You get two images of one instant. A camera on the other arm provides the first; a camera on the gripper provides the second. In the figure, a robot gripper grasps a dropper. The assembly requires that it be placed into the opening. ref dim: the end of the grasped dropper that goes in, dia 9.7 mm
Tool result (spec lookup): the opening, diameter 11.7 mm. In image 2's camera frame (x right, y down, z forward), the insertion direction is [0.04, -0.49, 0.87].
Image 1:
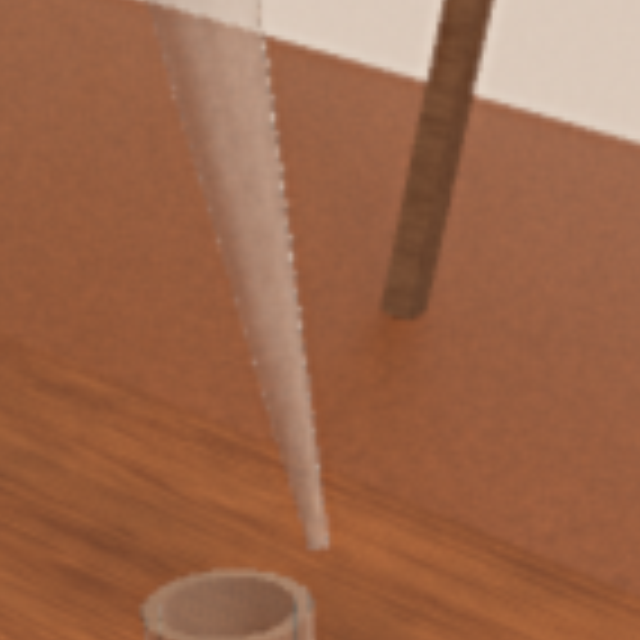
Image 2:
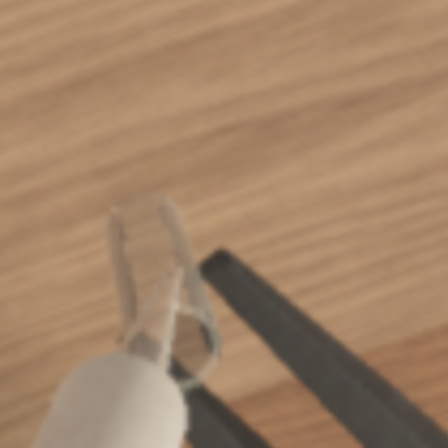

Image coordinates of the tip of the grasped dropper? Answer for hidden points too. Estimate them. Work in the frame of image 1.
(318, 545)
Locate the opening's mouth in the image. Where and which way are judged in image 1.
(226, 606)
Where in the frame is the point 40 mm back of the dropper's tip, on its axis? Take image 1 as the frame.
(221, 84)
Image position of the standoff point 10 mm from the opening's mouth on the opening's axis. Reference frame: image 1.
(219, 497)
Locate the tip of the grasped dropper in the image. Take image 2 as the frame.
(175, 271)
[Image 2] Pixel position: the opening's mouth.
(174, 348)
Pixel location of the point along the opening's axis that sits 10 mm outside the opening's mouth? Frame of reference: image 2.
(181, 374)
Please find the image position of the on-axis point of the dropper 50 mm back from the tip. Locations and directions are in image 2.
(123, 405)
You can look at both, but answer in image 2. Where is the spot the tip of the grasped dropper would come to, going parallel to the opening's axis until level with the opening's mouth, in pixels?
(174, 269)
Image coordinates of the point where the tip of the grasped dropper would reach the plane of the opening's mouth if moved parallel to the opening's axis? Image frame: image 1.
(318, 553)
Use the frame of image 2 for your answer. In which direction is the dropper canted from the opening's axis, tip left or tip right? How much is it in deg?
Right, 12°
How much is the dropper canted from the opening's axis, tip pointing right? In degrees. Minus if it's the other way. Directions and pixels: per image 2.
12
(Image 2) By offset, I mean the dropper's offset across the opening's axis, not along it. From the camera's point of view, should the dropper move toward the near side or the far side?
Toward the far side.
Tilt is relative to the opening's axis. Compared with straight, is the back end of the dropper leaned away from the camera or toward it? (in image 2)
Toward the camera
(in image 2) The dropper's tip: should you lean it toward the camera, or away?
toward
